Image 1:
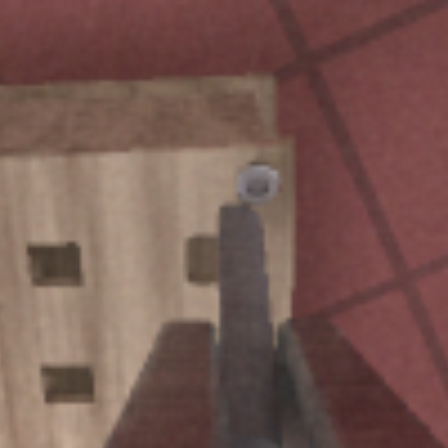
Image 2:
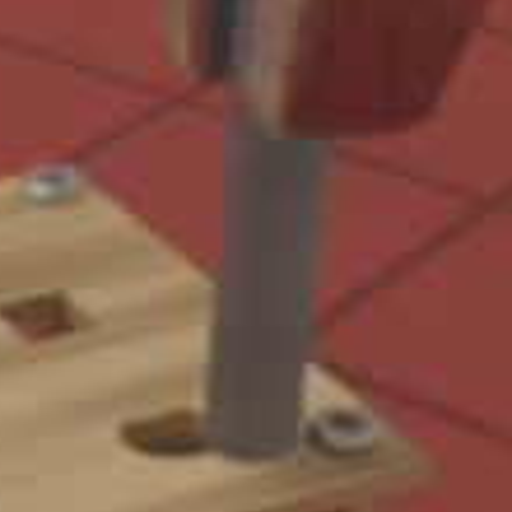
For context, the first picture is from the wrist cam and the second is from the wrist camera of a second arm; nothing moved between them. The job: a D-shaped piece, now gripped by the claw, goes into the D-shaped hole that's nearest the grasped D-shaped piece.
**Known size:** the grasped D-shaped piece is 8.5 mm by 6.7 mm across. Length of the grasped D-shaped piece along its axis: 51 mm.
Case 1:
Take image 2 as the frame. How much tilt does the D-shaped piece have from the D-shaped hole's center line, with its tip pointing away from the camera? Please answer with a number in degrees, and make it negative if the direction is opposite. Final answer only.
-1.9
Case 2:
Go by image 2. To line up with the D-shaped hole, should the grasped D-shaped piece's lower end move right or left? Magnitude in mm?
left, 7.3 mm
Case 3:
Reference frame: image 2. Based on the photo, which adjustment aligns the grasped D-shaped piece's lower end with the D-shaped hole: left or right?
left
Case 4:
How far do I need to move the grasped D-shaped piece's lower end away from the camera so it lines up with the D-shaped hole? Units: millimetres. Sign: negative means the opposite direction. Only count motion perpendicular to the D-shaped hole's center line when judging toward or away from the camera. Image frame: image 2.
0.5
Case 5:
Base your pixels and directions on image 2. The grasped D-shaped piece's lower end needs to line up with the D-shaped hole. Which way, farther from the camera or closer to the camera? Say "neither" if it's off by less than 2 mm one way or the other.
neither
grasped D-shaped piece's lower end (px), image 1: (234, 227)
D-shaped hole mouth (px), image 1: (203, 260)
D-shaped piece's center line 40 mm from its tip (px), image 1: (242, 401)
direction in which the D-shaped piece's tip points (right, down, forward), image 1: [0.06, -0.31, 0.95]
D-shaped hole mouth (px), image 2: (167, 430)
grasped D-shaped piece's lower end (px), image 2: (249, 438)
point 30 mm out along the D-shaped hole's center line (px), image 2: (199, 130)
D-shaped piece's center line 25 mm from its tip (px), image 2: (273, 185)
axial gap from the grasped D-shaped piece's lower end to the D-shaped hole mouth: 0.3 mm
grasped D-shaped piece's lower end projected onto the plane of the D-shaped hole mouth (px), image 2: (249, 441)
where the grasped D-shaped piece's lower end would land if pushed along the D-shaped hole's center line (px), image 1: (234, 226)
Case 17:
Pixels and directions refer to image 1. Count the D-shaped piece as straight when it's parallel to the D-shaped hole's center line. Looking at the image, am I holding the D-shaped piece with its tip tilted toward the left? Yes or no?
No
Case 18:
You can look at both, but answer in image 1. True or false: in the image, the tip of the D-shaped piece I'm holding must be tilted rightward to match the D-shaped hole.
False
